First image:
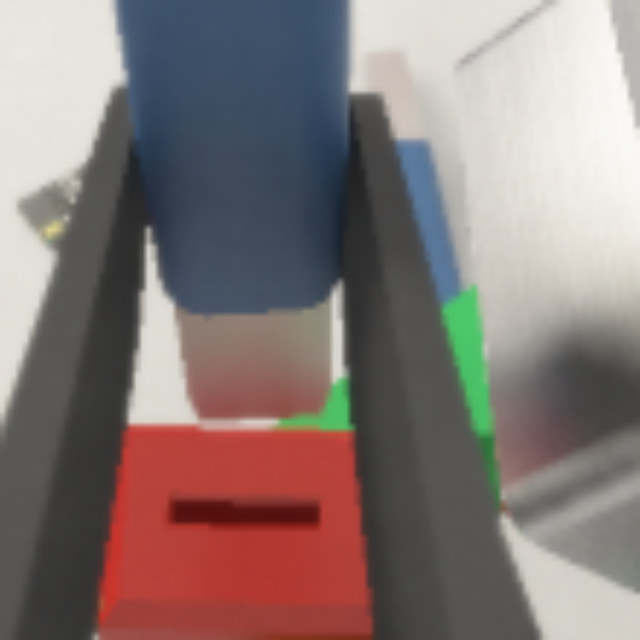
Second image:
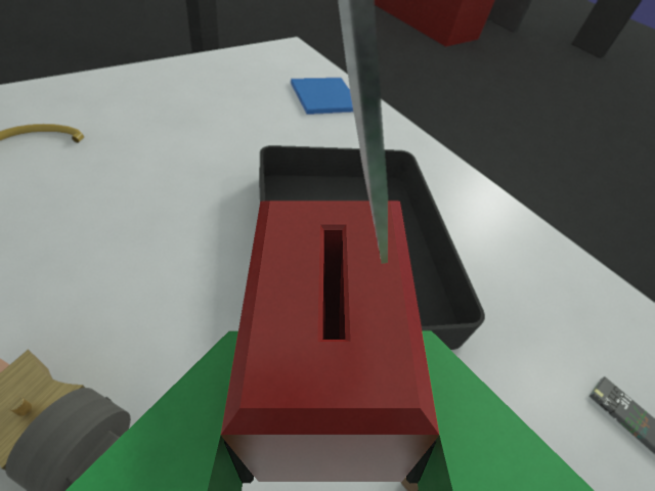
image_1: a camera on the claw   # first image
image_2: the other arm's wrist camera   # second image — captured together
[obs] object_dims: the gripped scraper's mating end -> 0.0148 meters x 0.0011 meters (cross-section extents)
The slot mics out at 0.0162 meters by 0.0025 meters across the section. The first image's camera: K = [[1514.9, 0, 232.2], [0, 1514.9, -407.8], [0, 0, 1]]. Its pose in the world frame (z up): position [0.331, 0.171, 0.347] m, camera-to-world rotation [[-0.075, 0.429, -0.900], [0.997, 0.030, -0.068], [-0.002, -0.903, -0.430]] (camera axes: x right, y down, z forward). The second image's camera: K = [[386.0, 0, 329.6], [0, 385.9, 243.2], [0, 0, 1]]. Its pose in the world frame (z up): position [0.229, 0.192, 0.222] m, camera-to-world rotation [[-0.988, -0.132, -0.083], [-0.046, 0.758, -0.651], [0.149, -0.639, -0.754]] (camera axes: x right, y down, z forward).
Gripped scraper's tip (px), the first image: [260, 416]
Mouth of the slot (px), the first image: [245, 511]
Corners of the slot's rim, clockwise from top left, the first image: [172, 497], [318, 501], [319, 525], [171, 521]
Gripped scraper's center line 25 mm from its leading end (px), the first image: [254, 324]
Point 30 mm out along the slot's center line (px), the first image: [244, 363]
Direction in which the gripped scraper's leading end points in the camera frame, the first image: [0.04, 0.73, 0.69]
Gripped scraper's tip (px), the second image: [373, 209]
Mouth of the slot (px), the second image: [333, 276]
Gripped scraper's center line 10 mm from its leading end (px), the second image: [363, 111]
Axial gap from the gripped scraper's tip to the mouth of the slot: 13.0 mm
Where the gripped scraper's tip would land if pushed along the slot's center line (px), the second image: [364, 287]
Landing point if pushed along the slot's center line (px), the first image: [260, 477]
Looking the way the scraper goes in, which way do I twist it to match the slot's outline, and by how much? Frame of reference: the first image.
Clockwise, 4°
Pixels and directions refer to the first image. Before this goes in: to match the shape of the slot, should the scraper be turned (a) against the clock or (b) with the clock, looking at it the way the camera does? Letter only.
b
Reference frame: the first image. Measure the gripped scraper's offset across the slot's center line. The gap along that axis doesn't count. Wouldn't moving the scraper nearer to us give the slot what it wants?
Yes
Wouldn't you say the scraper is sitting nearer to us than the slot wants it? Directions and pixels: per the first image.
No
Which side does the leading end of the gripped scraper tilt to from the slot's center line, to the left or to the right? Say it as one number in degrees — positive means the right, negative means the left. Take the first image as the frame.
2
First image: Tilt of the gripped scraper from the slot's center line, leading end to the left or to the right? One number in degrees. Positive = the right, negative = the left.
2
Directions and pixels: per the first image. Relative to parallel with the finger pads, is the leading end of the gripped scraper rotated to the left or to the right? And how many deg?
Right, 2 deg
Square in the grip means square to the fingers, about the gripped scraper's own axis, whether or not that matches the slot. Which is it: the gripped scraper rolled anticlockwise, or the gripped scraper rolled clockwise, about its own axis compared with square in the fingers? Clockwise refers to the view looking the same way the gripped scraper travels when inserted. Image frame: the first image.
Anticlockwise
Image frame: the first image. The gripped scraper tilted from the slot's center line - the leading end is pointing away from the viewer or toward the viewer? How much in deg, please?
Away, 9 deg
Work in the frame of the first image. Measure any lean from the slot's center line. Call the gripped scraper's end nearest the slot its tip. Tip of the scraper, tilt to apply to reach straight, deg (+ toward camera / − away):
9°
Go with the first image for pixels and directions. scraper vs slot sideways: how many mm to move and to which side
1.6 mm, left
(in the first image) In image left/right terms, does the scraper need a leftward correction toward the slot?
Yes
